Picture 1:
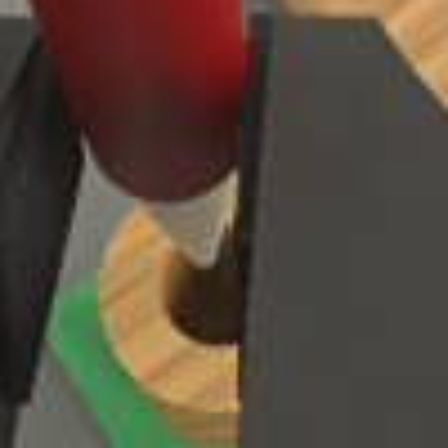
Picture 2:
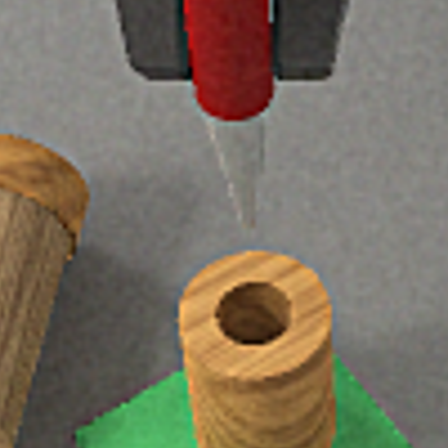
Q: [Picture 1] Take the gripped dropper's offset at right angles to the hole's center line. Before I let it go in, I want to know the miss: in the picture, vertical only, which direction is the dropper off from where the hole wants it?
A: Down

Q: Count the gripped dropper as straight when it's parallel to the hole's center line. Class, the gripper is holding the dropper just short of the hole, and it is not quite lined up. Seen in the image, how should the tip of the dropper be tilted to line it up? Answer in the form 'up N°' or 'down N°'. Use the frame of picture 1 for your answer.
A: up 1.6°

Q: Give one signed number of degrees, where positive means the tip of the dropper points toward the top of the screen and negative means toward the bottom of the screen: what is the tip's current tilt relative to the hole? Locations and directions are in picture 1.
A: -1.6

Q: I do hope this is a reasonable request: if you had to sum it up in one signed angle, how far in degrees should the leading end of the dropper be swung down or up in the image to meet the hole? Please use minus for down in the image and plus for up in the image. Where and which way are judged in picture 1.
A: +1.6°
